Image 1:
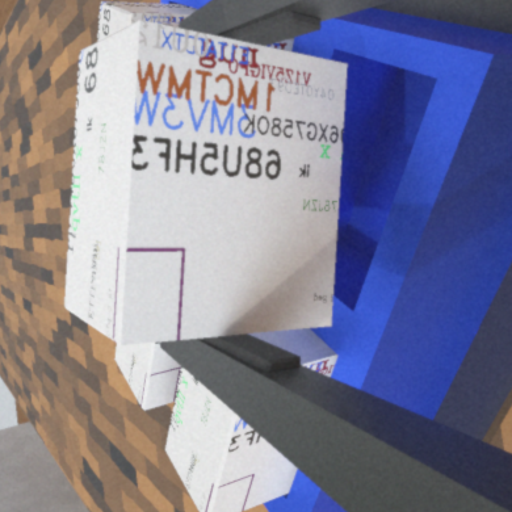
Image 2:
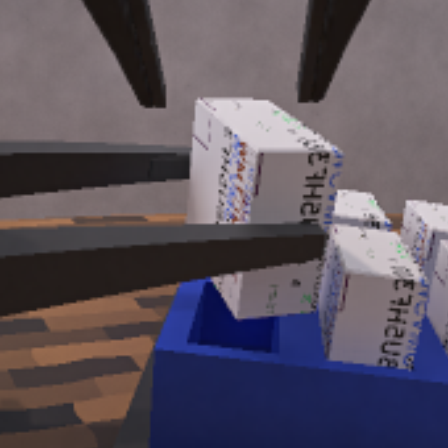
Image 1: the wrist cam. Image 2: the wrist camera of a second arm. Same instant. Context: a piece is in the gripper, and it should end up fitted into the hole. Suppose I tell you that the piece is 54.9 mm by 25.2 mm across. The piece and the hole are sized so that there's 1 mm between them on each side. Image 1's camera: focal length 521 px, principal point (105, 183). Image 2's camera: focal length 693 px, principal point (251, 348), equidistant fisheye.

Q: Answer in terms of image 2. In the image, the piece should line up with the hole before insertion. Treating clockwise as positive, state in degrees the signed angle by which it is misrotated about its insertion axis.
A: -24°
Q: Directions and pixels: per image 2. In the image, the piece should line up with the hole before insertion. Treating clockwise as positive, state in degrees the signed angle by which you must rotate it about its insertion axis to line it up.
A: +24°
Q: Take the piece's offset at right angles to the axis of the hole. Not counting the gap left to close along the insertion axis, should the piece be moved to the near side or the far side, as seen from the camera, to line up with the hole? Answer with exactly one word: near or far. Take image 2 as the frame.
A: near
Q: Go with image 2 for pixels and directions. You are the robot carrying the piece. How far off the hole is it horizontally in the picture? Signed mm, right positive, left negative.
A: +0.8 mm
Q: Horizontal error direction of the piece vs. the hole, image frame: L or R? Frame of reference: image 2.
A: R
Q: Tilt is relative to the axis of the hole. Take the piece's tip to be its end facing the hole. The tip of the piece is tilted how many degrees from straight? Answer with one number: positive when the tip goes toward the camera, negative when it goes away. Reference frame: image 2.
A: -9°
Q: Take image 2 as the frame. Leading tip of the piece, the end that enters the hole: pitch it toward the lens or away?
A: Toward the lens
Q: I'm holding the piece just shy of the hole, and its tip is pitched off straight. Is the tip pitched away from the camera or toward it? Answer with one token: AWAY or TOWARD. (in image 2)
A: AWAY
